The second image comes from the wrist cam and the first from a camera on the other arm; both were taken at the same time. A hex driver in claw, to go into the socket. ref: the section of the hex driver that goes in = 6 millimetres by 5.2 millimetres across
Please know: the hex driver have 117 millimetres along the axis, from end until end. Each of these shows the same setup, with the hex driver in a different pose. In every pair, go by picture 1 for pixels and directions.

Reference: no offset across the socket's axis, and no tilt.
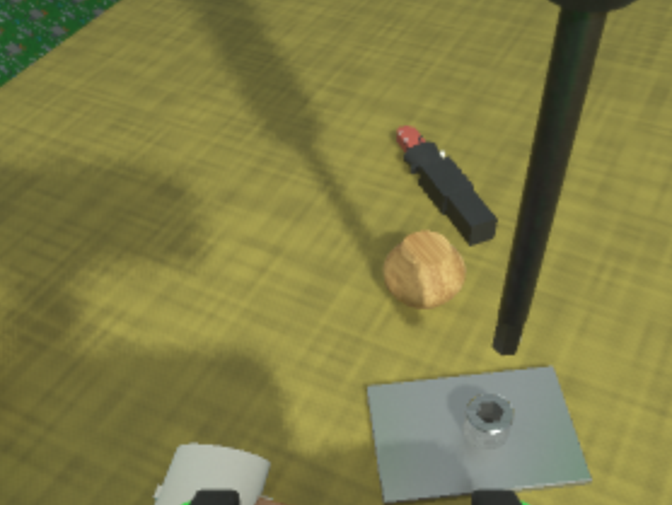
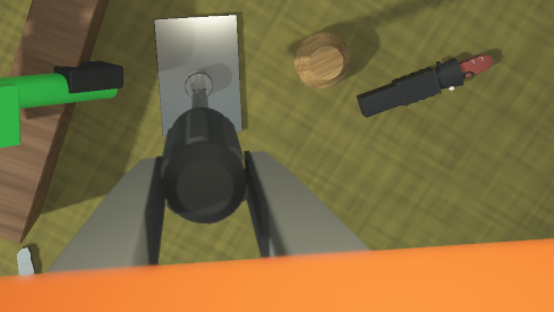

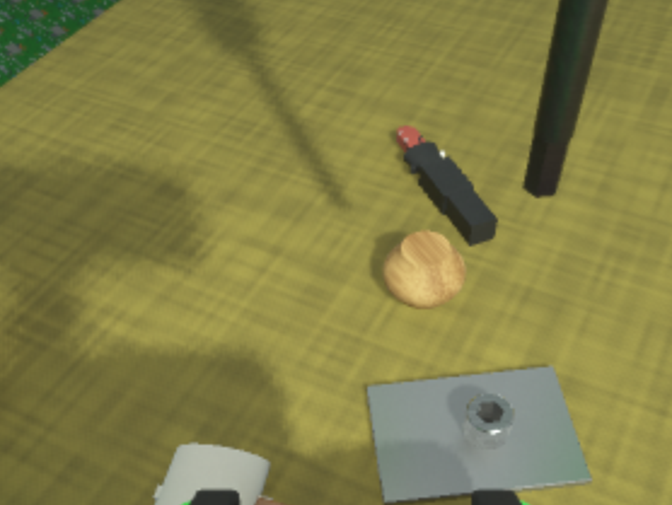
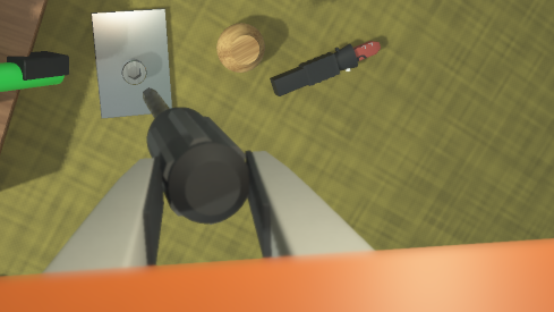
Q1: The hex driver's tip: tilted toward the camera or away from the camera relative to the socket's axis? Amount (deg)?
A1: 0°
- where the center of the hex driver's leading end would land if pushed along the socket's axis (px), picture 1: (489, 411)
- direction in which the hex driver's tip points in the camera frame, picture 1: [0.04, 0.55, 0.83]
